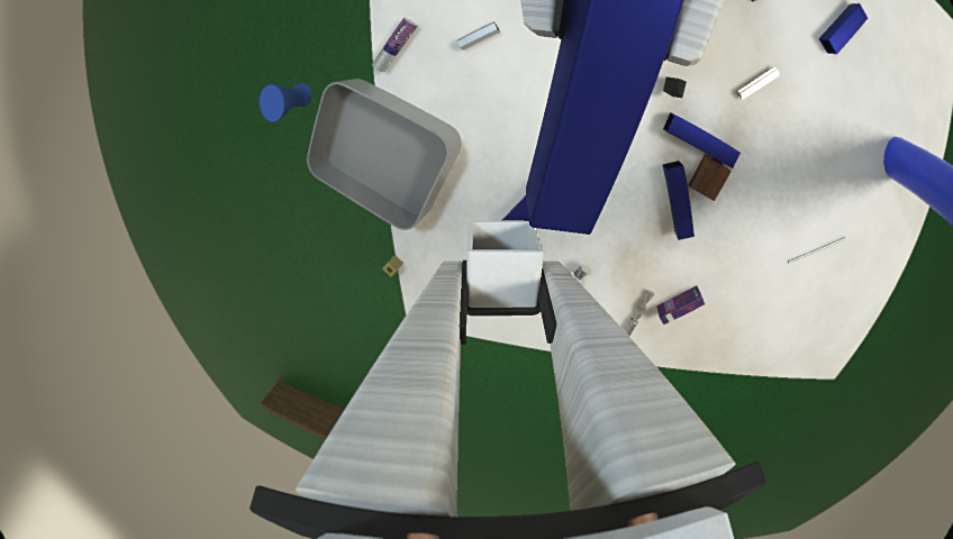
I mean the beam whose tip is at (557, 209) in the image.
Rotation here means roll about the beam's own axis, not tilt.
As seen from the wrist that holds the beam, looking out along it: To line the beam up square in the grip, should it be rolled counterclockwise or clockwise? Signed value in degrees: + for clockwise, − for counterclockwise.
23

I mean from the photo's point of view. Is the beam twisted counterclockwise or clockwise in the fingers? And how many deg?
23 degrees counterclockwise

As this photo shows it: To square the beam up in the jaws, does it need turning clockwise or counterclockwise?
clockwise

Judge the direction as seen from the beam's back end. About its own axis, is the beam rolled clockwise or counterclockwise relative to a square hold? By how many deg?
23 degrees counterclockwise
